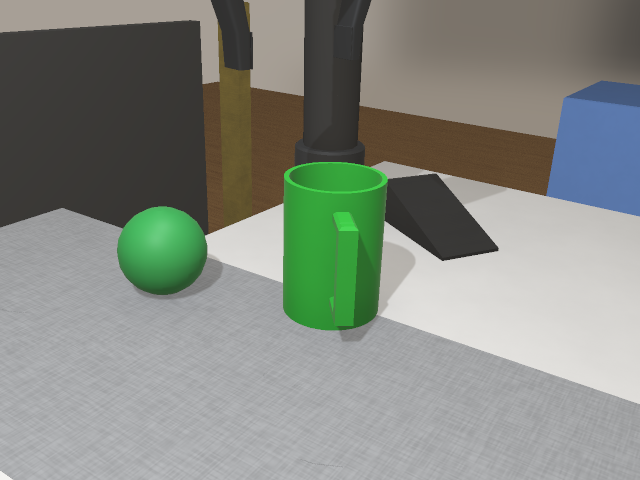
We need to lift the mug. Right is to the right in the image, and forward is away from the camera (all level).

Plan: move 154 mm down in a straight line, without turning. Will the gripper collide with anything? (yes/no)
yes
